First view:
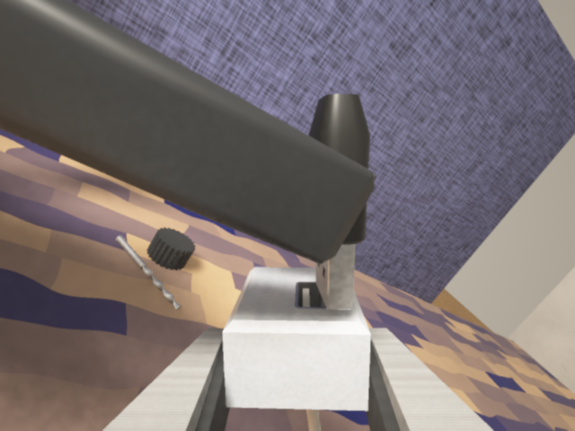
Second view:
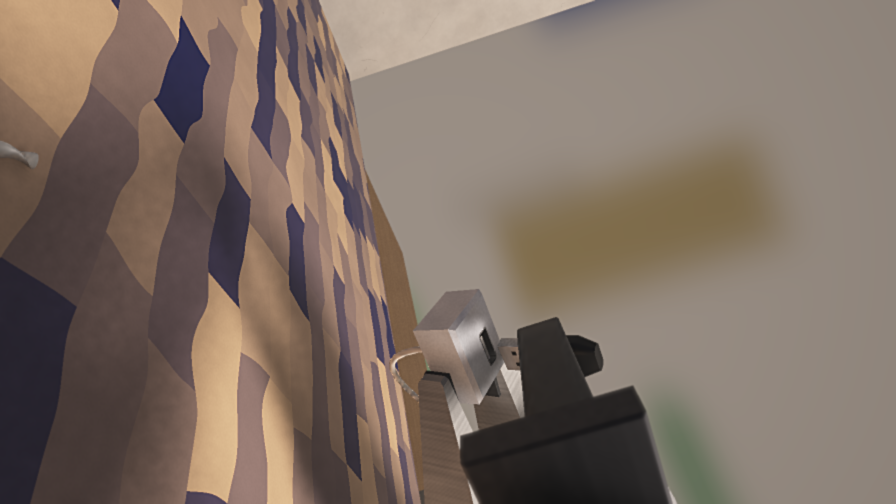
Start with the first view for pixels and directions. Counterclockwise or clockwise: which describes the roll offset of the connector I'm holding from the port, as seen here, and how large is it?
Counterclockwise, 7°.
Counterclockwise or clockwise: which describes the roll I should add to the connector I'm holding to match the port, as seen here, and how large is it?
Clockwise, 7°.
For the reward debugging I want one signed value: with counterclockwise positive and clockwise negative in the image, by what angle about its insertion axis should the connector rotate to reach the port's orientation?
-7°
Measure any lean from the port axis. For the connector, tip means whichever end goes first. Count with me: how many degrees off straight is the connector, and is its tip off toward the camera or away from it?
2 degrees, away from the camera.
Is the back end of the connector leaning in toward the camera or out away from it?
toward
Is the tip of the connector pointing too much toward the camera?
No
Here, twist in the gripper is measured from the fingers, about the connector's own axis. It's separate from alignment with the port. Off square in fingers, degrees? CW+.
-7°
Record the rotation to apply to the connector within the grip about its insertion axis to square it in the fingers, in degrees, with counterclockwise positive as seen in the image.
-7°
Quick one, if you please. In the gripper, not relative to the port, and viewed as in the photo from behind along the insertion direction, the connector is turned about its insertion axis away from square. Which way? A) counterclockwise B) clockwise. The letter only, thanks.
A
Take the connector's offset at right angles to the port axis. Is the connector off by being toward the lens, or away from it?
Toward the lens, 6.2 mm.
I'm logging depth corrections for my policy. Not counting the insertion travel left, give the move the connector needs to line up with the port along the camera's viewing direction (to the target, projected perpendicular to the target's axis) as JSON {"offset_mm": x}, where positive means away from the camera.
{"offset_mm": 6.2}
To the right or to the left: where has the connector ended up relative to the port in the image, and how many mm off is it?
To the right, 4.3 mm
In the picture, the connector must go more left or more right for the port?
More left
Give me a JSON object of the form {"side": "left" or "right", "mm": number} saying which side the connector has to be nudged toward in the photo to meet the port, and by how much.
{"side": "left", "mm": 4.3}
